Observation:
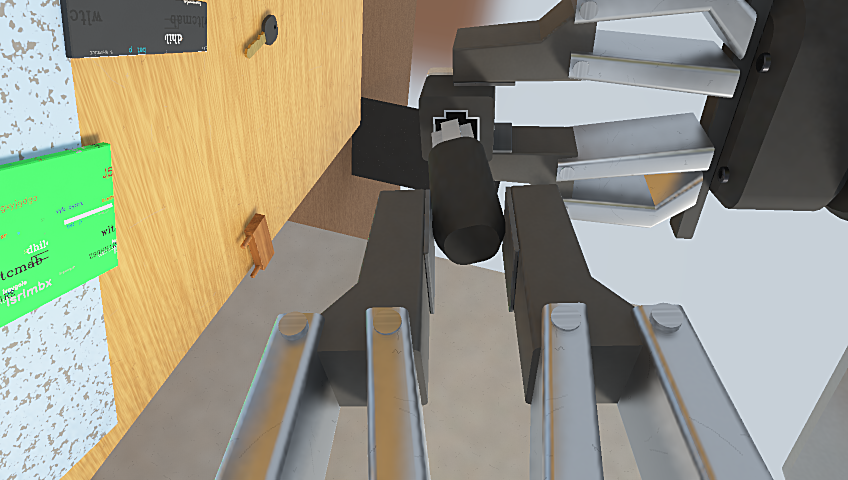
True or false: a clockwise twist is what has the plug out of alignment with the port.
False

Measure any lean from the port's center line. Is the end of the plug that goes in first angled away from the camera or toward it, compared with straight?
away

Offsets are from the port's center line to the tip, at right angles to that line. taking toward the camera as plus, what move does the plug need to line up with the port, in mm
+1.9 mm

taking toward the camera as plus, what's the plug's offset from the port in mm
-1.9 mm

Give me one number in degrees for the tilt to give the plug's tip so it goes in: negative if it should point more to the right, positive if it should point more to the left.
-8°

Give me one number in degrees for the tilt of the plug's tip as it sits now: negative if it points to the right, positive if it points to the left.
+8°
